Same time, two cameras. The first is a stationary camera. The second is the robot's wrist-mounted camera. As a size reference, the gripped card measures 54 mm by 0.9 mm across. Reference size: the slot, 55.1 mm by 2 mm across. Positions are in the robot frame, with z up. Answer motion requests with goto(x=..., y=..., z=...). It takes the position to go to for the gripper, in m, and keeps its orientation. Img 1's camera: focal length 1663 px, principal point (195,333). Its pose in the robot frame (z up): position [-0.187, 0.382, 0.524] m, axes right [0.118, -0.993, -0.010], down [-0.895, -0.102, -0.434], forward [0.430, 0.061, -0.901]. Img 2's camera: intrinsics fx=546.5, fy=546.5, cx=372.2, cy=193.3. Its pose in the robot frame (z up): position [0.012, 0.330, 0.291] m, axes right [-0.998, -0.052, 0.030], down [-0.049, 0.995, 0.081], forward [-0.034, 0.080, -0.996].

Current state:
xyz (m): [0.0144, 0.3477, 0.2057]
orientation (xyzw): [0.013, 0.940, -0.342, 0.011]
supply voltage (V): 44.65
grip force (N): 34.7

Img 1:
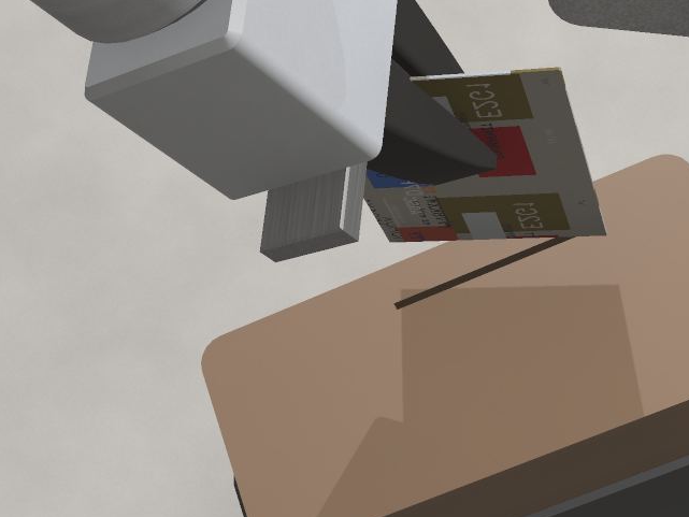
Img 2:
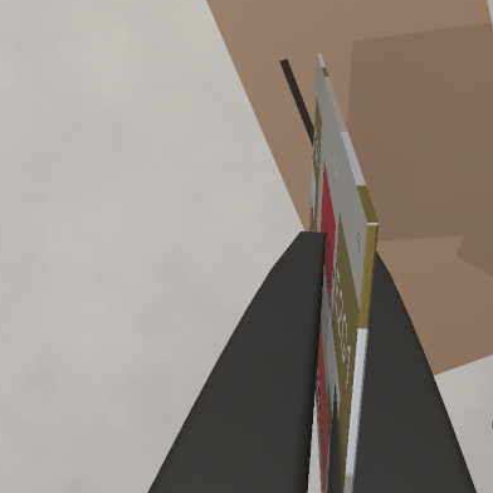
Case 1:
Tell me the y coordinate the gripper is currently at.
0.3477
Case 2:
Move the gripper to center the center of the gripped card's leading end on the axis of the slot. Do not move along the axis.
goto(x=0.0117, y=0.3498, z=0.2047)
